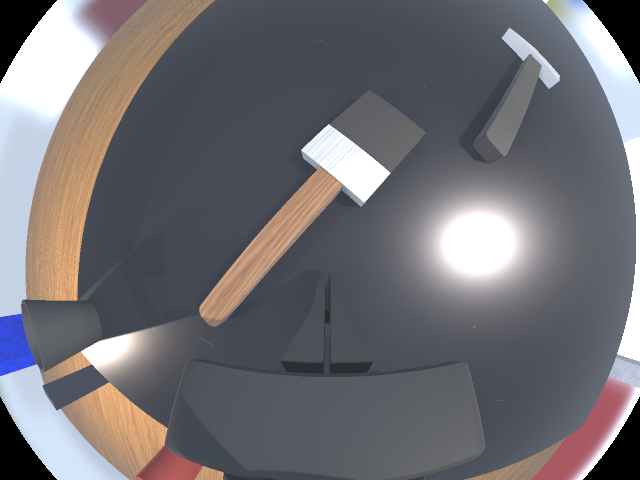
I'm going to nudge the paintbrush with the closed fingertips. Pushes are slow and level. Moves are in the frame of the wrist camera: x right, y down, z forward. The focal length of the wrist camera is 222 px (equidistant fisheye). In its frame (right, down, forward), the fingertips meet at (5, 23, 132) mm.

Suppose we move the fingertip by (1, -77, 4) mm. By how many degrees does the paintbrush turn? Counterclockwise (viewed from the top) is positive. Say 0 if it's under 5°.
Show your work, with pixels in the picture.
The push goes from (327, 277) to (329, 156).
In the picture, it goes mostly up.
The center of mass is at (327, 182).
The push's line passes through the center of mass.
Pushing up, through the center of mass, slides it with almost no turn.
Answer: 0
